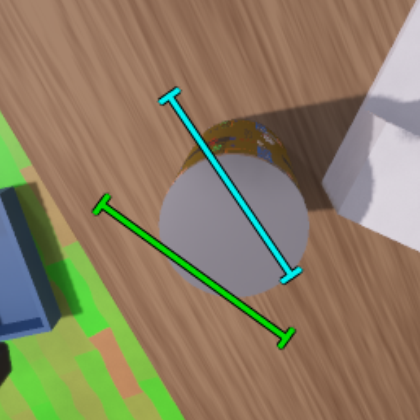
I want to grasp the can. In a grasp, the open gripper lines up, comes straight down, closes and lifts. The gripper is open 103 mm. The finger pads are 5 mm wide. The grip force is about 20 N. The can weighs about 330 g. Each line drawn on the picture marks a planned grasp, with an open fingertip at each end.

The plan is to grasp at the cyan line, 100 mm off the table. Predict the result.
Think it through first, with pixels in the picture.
Open fingertips: (169, 96) and (291, 275)
Way in: clear.
The fingers overlap it by 22 mm from their tips.
Width at the pads: 65 mm
Once gripped, the pads press on it about 10° from head-on.
Weight: about 330 g
Center of mass: (236, 194), 6 mm horizontally from the middle of where it's gripped
The pads can hold that.
Answer: It's held firmly, and lifts cleanly.
